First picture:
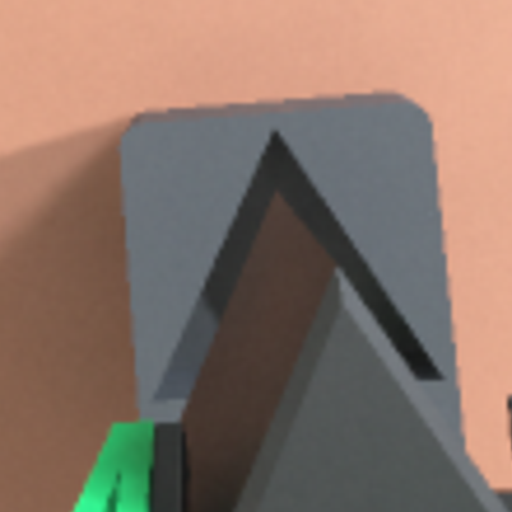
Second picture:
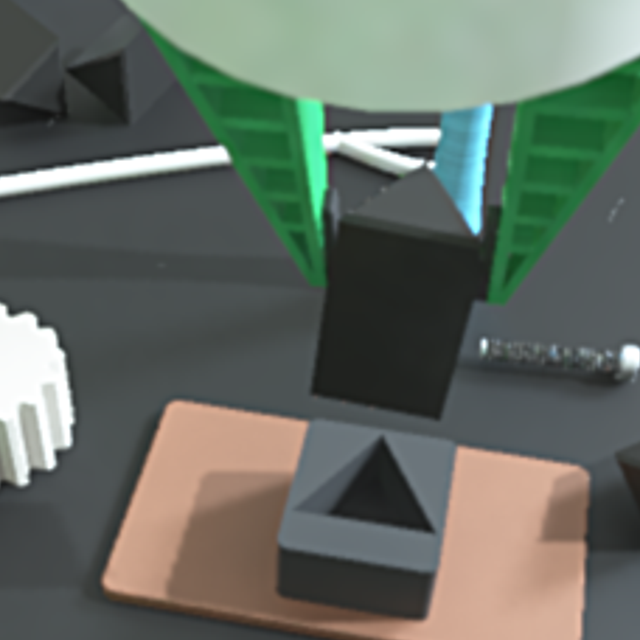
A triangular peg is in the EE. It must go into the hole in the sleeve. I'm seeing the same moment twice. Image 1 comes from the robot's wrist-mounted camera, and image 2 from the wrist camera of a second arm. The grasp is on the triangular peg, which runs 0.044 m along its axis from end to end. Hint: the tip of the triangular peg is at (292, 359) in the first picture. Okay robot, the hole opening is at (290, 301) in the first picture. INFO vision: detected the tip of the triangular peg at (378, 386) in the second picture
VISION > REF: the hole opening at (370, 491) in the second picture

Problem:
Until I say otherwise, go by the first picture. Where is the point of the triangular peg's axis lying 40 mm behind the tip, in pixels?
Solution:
(355, 484)
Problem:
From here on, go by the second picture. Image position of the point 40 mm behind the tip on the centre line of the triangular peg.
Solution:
(413, 224)
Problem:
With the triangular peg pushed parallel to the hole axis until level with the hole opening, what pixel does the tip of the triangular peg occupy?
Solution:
(366, 489)
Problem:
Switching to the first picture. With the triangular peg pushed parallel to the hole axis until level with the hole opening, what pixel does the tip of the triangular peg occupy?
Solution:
(279, 297)
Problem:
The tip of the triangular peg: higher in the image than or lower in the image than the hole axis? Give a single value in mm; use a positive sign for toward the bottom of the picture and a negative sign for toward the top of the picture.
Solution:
-0.4
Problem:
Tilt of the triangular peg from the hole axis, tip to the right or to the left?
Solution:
Left
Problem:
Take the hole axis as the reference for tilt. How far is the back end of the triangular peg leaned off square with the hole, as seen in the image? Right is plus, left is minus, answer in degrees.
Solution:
4°
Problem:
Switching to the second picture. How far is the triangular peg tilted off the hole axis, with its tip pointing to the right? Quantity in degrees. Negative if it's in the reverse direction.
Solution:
-4
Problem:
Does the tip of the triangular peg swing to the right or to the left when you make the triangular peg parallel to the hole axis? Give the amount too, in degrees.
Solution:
Right, 4°
